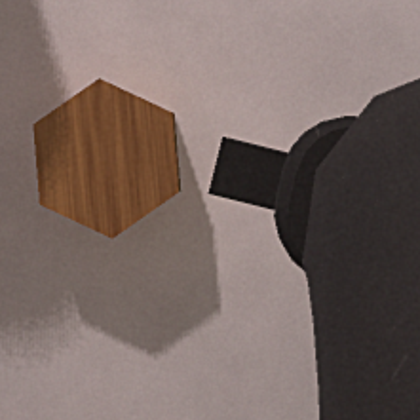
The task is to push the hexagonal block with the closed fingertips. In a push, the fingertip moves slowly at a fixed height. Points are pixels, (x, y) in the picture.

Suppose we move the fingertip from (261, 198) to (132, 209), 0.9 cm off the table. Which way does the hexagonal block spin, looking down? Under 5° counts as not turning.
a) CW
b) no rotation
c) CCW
a
